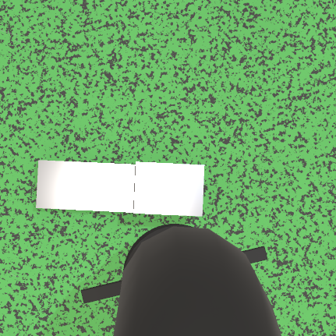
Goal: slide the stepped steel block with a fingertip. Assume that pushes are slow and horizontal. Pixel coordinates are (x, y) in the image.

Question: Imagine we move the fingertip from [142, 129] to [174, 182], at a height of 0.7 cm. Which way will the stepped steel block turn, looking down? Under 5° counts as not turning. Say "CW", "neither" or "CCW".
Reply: CW
